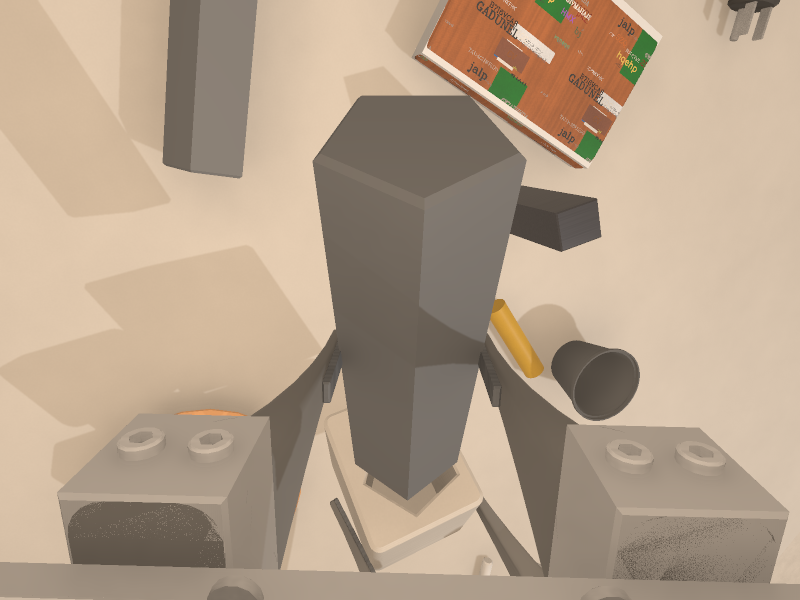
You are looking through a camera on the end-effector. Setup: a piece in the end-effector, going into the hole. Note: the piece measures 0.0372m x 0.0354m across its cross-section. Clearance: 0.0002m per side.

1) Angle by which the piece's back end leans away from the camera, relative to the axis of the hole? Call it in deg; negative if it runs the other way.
6
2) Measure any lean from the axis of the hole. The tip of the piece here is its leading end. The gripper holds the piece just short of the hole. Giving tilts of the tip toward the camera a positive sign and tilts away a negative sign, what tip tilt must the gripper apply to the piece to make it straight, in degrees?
-6°
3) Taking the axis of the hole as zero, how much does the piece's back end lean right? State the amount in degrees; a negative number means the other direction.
-4
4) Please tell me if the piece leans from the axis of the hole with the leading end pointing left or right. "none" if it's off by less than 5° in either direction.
none
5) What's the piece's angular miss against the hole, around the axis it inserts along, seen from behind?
5 degrees clockwise
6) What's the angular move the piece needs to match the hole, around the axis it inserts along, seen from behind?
5 degrees counterclockwise
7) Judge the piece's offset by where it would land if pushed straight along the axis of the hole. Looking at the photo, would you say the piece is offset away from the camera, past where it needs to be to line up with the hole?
No
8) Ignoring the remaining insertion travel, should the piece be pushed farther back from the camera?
Yes.
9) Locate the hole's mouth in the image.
(409, 463)
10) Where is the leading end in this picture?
(405, 448)
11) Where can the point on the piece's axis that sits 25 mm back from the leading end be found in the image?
(407, 416)
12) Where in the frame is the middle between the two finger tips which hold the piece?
(410, 337)
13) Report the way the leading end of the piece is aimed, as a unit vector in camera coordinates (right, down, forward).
[-0.01, 0.66, 0.76]
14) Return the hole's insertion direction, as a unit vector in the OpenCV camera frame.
[-0.05, 0.56, 0.83]
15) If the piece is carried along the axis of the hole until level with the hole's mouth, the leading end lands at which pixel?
(402, 466)
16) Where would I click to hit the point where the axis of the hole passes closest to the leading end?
(414, 444)
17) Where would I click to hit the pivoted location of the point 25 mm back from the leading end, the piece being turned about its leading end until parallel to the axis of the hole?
(410, 424)
